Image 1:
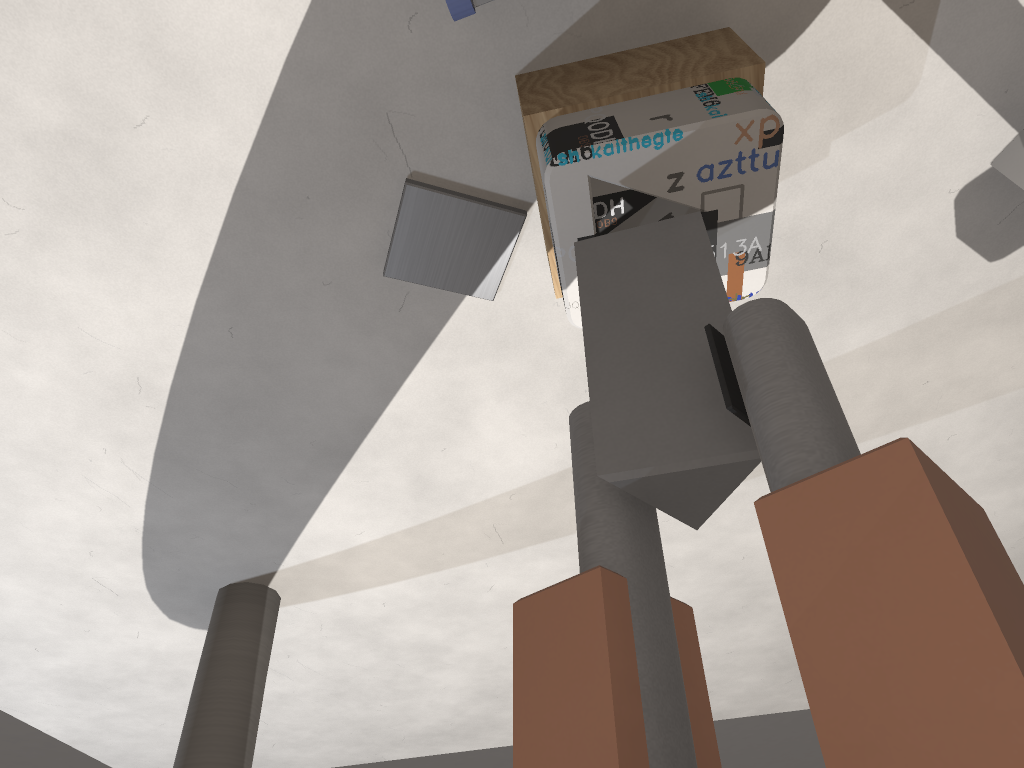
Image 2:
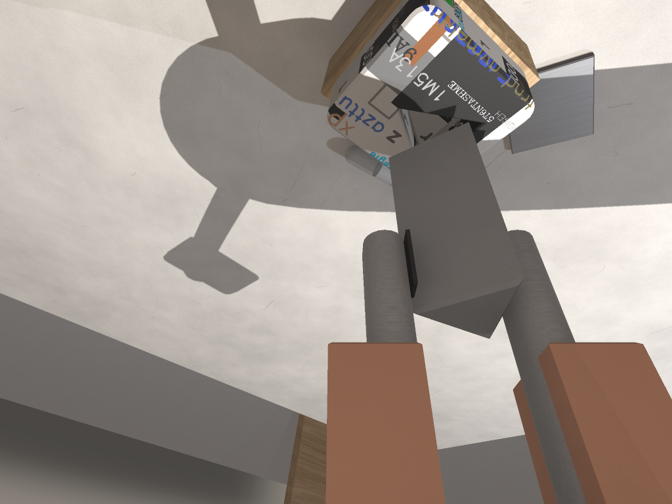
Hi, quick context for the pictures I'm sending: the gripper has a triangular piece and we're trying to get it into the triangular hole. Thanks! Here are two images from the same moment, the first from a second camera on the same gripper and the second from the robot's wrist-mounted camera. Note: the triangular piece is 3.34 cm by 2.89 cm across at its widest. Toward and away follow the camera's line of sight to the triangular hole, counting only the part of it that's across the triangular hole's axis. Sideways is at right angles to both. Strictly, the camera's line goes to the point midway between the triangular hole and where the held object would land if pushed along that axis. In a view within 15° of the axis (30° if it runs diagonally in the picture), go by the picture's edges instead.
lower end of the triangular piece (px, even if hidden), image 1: [640, 252]
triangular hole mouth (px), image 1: [631, 226]
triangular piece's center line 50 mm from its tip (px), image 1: [669, 391]
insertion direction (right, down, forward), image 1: [-0.08, -0.70, 0.71]
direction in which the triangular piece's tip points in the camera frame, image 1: [0.00, -0.76, 0.65]
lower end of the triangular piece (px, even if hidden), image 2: [435, 155]
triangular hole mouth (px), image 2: [433, 137]
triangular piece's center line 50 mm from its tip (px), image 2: [457, 247]
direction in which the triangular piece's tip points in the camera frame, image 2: [0.00, -0.76, 0.65]
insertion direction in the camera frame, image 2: [0.12, -0.76, 0.64]
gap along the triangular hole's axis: 13.1 mm
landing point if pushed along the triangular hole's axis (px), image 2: [434, 137]
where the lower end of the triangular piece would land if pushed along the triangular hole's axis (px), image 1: [631, 227]
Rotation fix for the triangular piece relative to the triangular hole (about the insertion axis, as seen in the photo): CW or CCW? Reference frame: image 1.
CW
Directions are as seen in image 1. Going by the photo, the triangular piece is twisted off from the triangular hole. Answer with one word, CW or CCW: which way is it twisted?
CCW
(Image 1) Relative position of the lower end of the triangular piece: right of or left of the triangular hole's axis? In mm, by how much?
left, 0.2 mm
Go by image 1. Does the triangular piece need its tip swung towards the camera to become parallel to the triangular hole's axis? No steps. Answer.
no
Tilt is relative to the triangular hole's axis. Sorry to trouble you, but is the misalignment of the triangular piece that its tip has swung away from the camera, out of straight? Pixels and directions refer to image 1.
No
